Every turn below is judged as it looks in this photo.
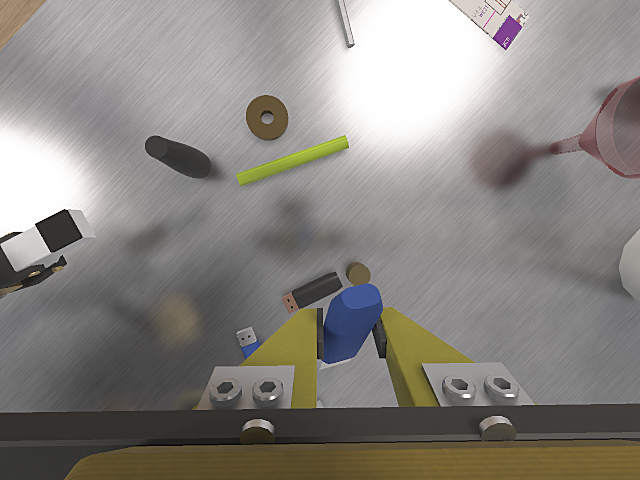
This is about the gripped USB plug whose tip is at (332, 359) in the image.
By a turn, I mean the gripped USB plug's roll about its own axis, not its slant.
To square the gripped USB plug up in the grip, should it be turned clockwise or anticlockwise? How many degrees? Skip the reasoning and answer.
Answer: Clockwise, 16.6°
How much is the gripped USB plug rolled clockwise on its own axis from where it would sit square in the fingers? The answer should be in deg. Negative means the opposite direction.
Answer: -16.6
